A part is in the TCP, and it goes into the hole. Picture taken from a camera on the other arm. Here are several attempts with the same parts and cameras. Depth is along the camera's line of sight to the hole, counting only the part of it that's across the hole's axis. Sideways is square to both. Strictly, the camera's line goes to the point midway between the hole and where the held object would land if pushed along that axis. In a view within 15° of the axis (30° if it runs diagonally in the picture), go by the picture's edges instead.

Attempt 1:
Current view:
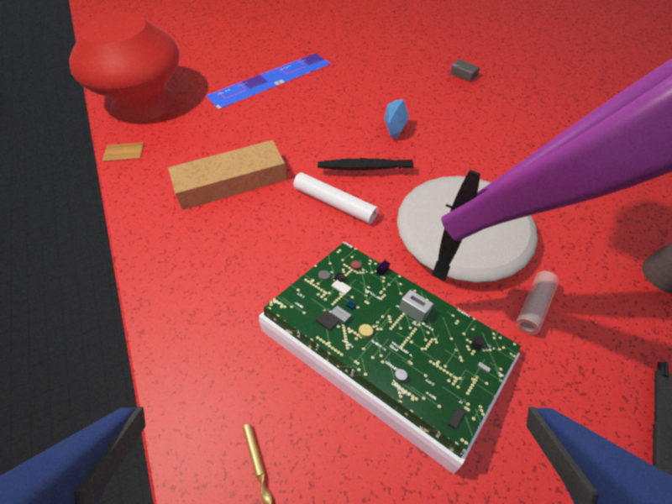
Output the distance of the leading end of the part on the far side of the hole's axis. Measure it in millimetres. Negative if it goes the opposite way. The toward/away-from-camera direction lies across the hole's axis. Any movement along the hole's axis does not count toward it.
11.7
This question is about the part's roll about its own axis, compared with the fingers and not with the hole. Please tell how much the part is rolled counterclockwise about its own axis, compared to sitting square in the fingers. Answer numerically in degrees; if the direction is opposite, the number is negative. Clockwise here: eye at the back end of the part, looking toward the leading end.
5
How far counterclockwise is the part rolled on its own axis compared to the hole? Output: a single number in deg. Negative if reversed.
5
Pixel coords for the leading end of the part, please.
(438, 277)

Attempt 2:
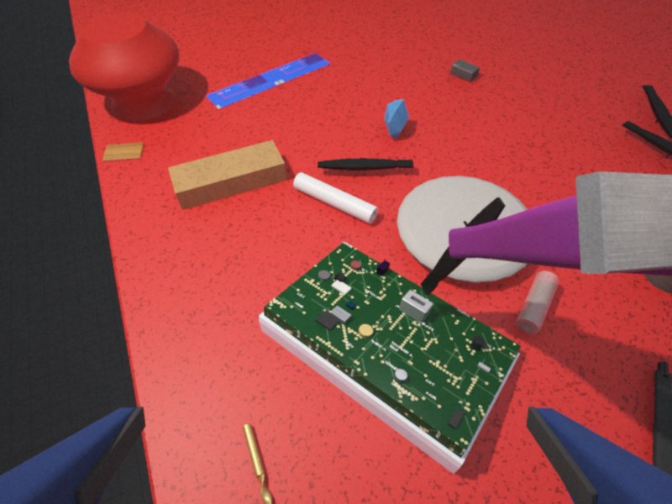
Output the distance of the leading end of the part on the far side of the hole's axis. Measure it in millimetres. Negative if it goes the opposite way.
2.1
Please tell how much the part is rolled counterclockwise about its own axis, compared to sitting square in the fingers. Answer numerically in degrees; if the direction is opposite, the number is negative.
5
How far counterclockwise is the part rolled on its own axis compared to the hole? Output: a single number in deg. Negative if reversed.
-30
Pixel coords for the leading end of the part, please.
(424, 289)

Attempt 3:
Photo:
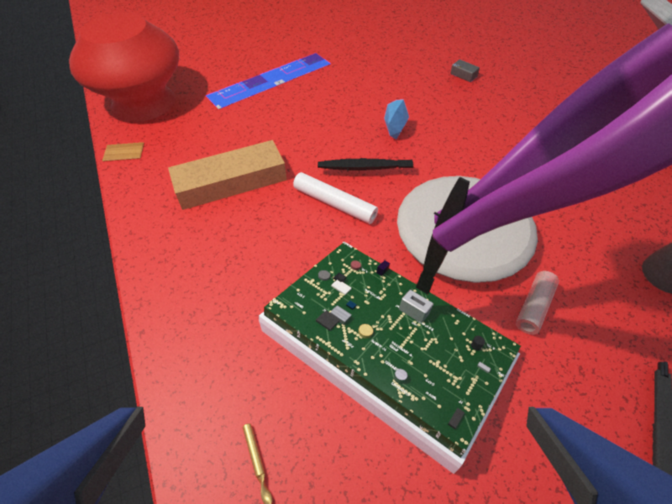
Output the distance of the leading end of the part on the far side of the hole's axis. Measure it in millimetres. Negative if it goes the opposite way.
0.4
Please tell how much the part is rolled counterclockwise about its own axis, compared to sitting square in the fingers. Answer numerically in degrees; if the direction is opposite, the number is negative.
-23
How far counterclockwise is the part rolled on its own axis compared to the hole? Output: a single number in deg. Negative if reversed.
0
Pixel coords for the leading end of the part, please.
(422, 290)

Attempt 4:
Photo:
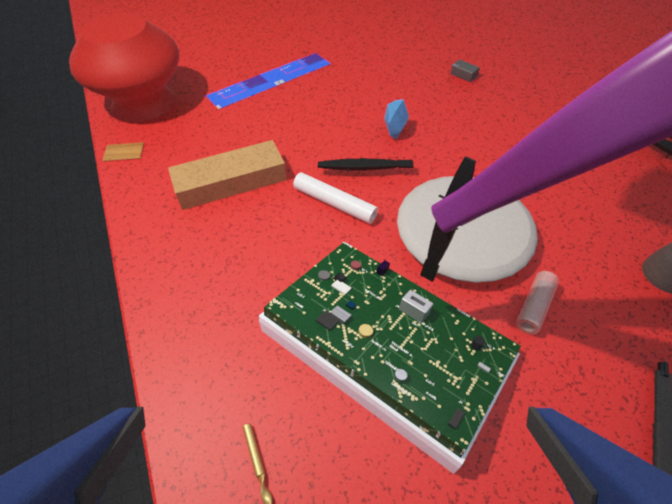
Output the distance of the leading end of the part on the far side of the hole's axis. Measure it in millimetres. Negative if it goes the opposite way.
-0.2
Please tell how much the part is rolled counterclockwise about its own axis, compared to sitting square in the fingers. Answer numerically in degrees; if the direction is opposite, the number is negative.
11
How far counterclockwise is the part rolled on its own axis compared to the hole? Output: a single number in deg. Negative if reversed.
0
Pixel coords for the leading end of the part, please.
(426, 277)
